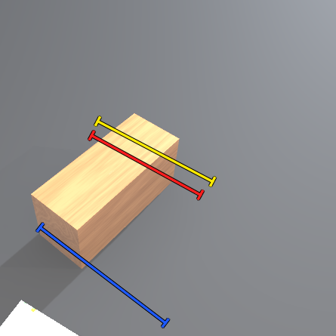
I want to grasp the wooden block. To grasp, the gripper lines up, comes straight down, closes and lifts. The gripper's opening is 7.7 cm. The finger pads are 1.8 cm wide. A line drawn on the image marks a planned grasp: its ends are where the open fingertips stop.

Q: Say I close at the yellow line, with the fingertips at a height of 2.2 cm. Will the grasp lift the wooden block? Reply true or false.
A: true
